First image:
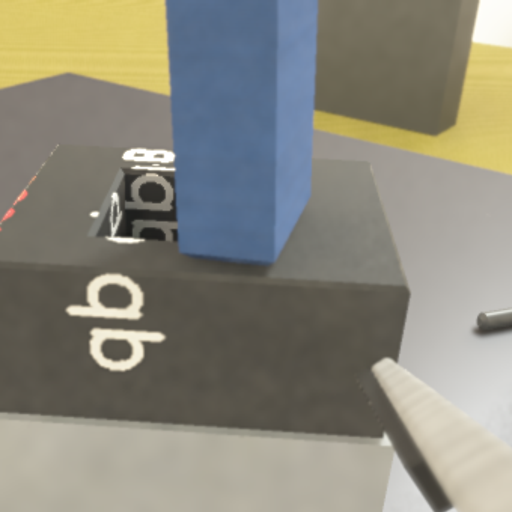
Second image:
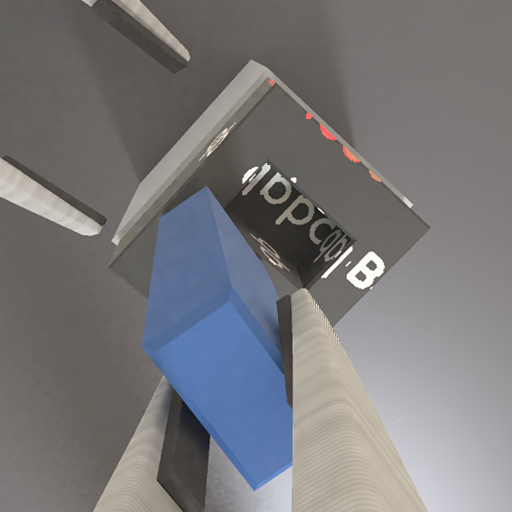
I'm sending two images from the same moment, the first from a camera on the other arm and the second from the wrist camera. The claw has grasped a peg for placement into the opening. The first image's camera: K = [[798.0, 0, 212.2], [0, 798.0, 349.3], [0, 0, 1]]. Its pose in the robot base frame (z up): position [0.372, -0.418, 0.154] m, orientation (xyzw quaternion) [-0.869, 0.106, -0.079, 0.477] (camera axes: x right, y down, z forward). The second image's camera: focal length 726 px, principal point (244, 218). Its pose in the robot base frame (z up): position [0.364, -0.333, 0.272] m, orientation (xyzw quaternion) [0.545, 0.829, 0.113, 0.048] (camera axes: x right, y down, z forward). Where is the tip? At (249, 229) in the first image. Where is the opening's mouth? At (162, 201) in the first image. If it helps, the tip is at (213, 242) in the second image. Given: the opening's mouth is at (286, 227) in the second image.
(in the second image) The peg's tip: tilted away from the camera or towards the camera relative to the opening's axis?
Away
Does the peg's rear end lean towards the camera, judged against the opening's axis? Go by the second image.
Yes
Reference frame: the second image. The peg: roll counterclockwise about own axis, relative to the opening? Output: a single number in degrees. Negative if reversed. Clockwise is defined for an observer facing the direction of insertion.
-13
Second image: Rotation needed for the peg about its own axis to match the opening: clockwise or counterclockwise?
Counterclockwise
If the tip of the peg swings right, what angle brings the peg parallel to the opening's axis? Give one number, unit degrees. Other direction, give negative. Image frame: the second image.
3
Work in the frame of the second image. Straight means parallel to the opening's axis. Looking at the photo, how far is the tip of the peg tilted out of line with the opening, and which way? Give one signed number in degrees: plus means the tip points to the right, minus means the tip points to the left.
-3°
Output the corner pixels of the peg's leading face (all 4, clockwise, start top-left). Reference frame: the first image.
(234, 199), (301, 205), (267, 265), (190, 257)
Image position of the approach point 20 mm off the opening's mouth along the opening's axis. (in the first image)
(162, 73)
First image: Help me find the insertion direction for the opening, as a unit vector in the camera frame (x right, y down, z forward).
[-0.04, 0.85, 0.53]
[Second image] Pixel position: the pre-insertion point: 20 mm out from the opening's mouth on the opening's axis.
(295, 251)
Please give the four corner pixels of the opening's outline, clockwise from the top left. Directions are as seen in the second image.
(267, 162), (352, 240), (304, 289), (218, 215)
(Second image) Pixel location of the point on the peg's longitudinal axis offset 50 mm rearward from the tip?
(226, 309)
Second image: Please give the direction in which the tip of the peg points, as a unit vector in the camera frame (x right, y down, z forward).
[-0.09, -0.19, 0.98]
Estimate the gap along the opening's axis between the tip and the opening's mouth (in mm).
0.7 mm
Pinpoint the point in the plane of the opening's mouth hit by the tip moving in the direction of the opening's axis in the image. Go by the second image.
(213, 242)
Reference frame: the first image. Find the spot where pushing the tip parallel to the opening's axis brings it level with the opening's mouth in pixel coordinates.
(249, 233)
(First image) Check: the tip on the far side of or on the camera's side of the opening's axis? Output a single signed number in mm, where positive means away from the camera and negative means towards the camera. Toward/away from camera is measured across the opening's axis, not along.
-11.4
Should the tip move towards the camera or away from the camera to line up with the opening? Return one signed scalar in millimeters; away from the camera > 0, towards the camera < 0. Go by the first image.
11.4
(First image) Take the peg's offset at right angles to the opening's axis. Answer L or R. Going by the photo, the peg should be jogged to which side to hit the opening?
L
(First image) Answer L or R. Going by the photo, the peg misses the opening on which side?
R
